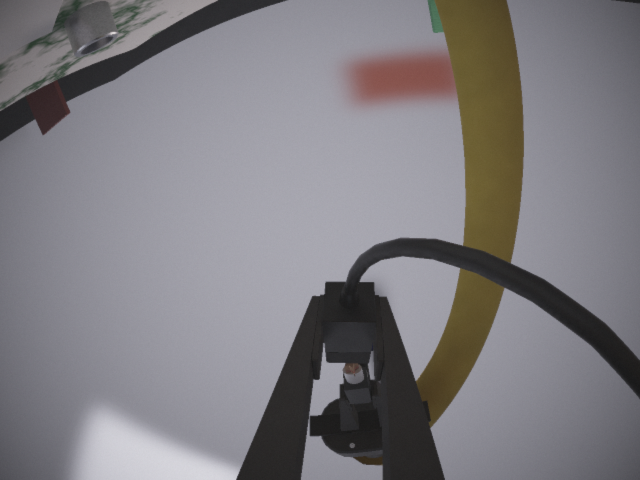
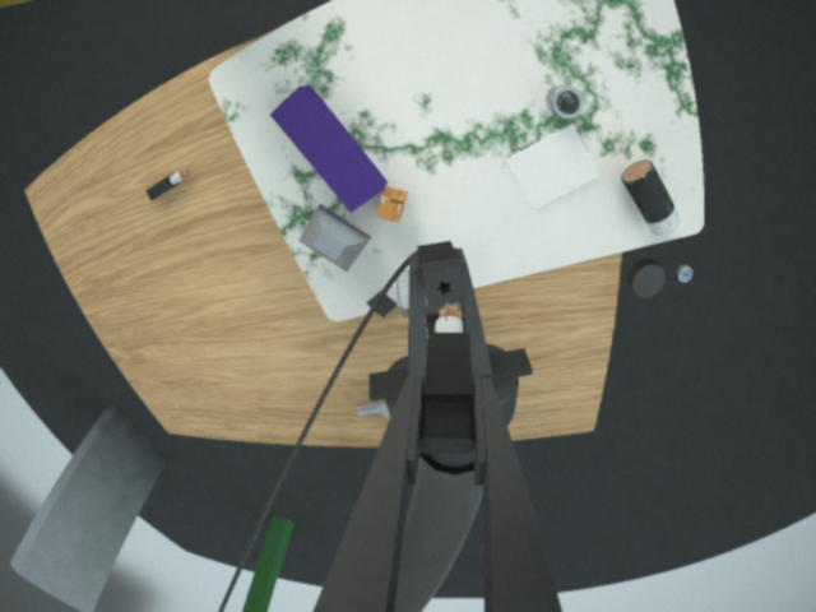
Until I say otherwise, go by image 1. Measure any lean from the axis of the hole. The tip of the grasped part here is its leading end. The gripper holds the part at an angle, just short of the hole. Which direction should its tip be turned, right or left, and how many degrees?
Right, 8 degrees
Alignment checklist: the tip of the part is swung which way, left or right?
left
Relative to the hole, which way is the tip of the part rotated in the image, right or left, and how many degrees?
Left, 8 degrees
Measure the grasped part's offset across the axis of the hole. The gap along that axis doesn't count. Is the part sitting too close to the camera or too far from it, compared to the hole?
Too far
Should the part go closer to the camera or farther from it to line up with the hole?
Closer
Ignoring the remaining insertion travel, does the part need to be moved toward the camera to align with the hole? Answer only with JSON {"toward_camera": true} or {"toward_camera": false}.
{"toward_camera": true}
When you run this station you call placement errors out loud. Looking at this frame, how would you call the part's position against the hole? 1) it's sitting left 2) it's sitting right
2
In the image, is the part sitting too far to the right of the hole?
Yes
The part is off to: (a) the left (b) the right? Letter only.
b
